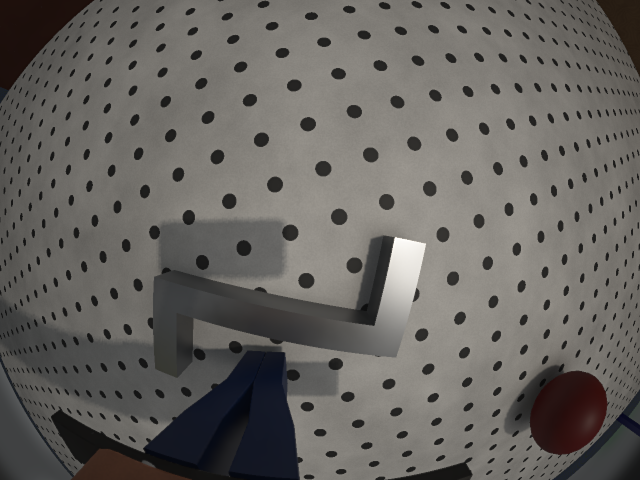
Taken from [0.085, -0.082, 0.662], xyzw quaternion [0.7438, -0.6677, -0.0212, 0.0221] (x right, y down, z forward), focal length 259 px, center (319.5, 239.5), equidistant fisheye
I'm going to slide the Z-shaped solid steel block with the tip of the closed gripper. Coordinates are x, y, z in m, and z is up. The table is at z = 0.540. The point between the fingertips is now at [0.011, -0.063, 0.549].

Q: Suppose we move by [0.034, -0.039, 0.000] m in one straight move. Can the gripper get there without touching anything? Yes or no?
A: No
